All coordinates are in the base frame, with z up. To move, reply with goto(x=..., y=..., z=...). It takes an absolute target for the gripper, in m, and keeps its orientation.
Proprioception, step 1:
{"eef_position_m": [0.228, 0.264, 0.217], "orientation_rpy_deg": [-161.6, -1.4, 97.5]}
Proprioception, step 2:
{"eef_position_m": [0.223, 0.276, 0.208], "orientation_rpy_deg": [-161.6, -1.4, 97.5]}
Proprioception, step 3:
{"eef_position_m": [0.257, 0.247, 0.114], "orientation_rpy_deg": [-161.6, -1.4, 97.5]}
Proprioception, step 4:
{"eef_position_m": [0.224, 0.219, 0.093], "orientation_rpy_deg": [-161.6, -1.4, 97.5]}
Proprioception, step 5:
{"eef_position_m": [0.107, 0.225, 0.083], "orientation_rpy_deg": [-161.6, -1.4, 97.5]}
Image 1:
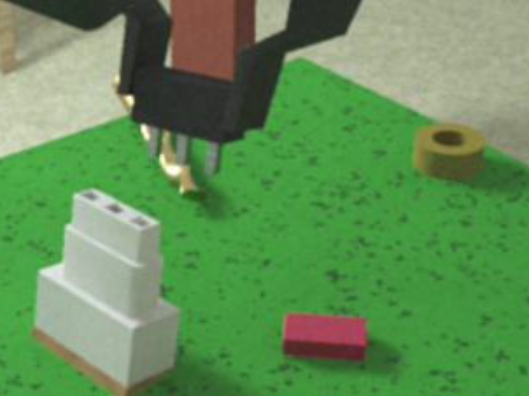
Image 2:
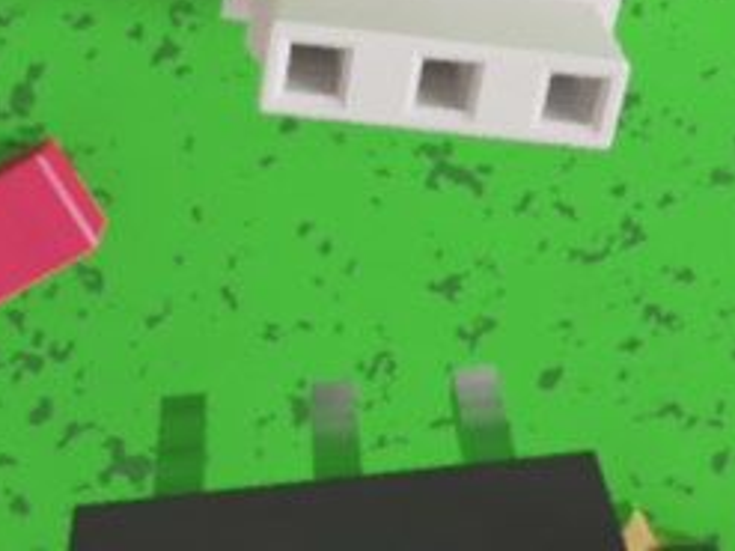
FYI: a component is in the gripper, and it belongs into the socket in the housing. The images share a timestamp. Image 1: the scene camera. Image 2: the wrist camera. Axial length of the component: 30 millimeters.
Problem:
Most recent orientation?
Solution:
[-161.6, -1.4, 97.5]
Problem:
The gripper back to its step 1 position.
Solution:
goto(x=0.228, y=0.264, z=0.217)
